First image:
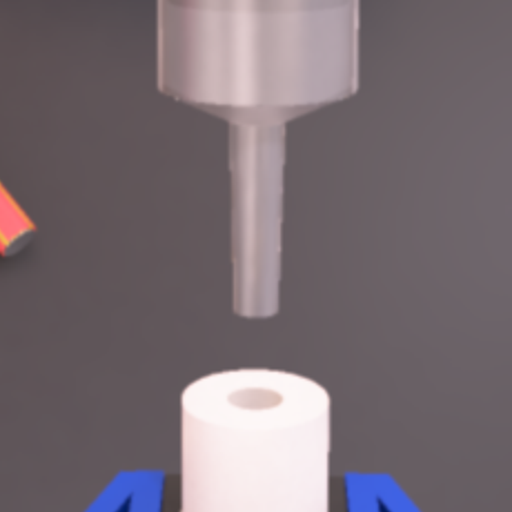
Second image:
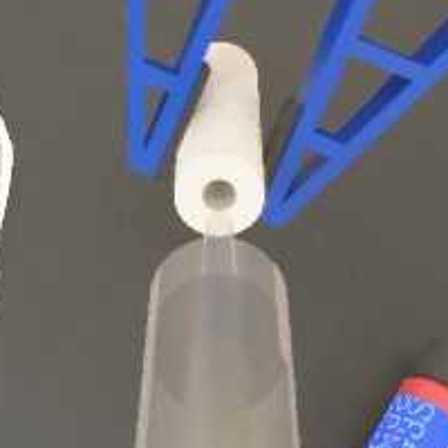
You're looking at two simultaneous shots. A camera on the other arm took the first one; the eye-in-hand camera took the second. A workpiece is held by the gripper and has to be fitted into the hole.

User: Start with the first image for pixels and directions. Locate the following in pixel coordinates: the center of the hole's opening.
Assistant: (255, 398)

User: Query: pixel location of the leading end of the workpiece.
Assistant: (255, 310)

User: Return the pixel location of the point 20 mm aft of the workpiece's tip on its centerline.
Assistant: (257, 91)

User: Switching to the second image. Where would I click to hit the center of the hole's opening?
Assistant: (219, 195)

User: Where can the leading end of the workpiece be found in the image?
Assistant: (219, 222)

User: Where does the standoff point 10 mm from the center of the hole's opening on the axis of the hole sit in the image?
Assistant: (219, 227)

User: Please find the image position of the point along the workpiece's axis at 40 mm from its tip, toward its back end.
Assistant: (217, 387)

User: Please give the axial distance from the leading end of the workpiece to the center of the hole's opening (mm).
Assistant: 8.4 mm

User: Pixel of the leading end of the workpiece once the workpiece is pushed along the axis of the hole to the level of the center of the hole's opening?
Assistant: (219, 195)

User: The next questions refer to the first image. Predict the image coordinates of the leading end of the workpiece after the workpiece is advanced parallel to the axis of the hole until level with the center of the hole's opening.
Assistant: (255, 398)

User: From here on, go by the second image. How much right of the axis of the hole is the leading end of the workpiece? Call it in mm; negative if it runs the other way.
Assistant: 0.0

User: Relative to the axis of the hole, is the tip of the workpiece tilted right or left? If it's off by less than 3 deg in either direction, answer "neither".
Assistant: neither

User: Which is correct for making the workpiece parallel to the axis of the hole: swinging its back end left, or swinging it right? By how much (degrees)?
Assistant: 0 deg
